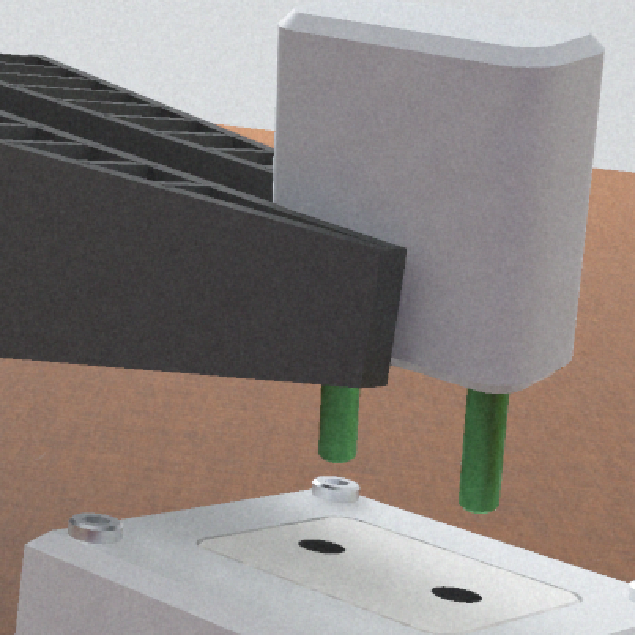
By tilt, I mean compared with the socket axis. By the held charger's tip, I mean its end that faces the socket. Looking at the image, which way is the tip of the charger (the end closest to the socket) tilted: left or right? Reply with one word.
right
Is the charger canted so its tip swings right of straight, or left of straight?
Right
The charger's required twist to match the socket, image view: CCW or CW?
CW
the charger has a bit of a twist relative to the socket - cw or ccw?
ccw
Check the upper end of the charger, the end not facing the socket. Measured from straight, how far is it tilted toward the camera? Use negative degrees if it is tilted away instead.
12°
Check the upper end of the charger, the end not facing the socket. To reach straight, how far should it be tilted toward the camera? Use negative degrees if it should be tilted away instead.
-12°
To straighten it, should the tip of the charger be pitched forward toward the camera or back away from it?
The tip should be pitched forward toward the camera.
